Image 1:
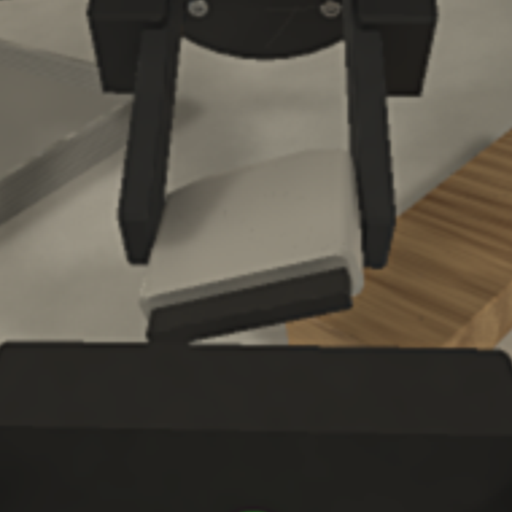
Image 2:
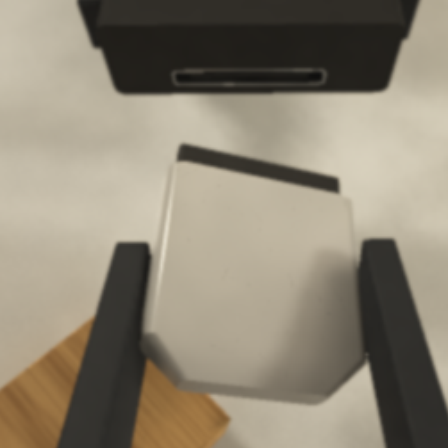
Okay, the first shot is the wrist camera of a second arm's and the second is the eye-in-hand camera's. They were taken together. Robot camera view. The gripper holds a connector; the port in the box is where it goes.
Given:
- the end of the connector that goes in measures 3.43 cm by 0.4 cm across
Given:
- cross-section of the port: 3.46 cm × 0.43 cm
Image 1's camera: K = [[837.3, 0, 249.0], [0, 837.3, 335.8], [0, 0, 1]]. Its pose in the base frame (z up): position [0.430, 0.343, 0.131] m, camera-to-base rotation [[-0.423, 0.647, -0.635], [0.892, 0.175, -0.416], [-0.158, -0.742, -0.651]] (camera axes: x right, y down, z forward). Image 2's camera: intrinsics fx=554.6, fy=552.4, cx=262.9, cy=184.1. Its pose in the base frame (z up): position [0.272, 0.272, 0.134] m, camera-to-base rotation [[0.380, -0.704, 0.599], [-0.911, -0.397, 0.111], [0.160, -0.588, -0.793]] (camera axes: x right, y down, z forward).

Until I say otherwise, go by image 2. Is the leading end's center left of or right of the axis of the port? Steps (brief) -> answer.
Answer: Leading end at [260, 165], port at [249, 77]
Gap along the axis ≈ 25.4 mm
Pushed straight in, it lands at [258, 72]
Its miss has a component of 9.7 px right
Scale that way ≈ 4.34 px/mm
Offset = 9.7 / 4.34 = 2.2 mm
=> Right
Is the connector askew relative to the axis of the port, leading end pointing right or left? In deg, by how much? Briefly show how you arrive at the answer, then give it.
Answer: Leading end at [260, 165]
30 mm back along its center line: [256, 300]
If it were straight, that would be at [263, 306]
The difference has a component of 6.3 px left
At about 5.68 px/mm, that's 6.3 / 5.68 = 1.1 mm
Its back end leans asin(1.1 / 30) = 2° that way, so its leading end points right
=> Right, 2 degrees
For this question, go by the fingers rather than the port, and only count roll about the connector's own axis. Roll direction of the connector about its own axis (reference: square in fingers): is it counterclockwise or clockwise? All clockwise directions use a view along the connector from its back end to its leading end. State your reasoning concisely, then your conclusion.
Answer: Across its leading end, its midline runs from [178, 147] to [336, 182]
Square in the fingers, that would run from [177, 164] to [343, 167]
So it's rolled about 18° clockwise
=> Clockwise
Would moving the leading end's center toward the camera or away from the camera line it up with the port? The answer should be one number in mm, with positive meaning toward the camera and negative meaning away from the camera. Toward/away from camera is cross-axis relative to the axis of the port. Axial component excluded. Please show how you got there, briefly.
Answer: Image 2: leading end at [260, 165], port at [249, 77]
Image 1: leading end at [246, 322], port at [256, 438]
Let g be the gap along the axis, d the offset away from image 2's camera, and s the offset to the right in image 2
s ≈ 2.2 mm
In image 2 it looks 17.9 mm out along the axis: 0.74 g + 0.67 d - 0.01 s = 17.9
In image 1 it looks 18.4 mm out along the axis: 0.68 g - 0.73 d - 0.01 s = 18.4
Solving: g = 25.5 mm, d = -1.5 mm
=> -1.5
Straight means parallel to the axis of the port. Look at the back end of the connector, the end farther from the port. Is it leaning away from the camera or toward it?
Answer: Toward it
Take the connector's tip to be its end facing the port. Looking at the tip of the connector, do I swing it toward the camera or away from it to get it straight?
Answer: Toward
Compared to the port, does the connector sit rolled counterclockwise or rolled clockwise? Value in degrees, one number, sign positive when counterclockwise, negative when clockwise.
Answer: -18
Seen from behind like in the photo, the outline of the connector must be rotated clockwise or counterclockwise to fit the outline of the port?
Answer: counterclockwise
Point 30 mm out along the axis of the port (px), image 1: [260, 314]
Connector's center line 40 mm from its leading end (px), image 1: [260, 190]
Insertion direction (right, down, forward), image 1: [-0.03, 0.59, -0.81]
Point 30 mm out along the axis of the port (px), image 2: [249, 188]
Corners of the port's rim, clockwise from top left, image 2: [173, 71], [324, 70], [322, 82], [175, 84]
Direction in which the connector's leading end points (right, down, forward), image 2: [0.02, -0.81, 0.59]
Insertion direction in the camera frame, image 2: [-0.02, -0.86, 0.51]
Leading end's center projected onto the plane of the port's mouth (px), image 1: [240, 430]
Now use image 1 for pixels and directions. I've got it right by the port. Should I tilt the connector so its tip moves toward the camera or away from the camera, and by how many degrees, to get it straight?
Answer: Tip toward the camera, 5°
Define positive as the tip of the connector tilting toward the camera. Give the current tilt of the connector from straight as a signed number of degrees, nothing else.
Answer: -5
